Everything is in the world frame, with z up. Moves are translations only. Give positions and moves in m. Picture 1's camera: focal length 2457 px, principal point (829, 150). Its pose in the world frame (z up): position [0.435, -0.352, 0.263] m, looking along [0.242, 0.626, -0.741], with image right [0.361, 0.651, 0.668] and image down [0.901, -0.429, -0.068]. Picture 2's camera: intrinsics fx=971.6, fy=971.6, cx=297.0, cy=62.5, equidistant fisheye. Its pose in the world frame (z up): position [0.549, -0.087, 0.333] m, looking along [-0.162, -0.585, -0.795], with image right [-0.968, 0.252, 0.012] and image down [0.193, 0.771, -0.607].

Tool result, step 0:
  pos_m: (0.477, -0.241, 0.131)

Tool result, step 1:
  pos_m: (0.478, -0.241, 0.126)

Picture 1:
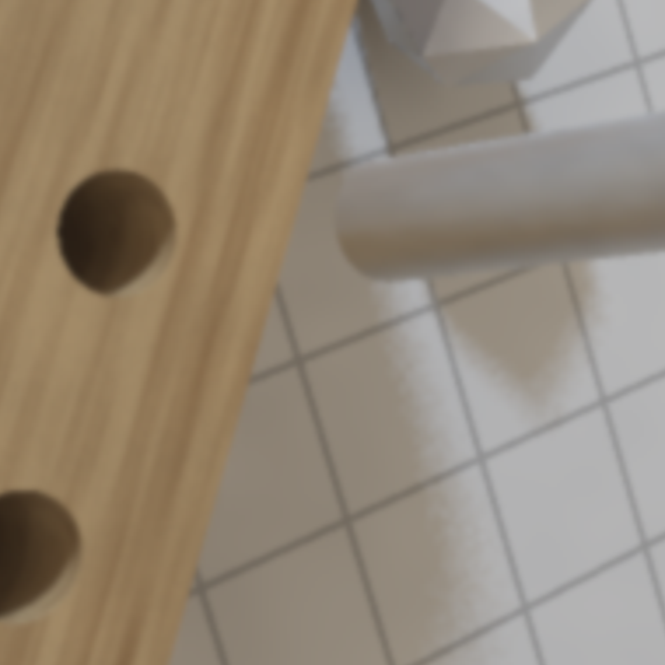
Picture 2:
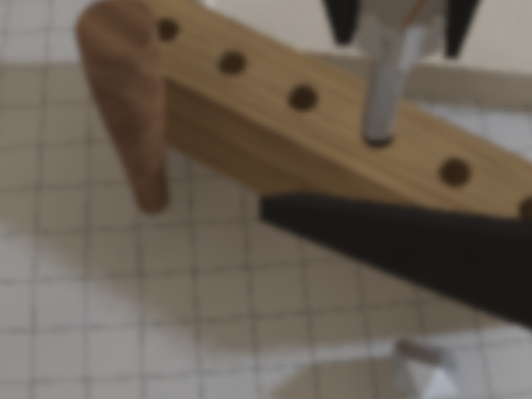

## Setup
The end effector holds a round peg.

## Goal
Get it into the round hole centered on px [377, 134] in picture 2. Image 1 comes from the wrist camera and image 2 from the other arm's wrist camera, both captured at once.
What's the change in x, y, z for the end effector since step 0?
(0.001, 0.000, -0.005)
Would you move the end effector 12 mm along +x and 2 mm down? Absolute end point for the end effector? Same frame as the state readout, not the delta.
(0.490, -0.241, 0.124)
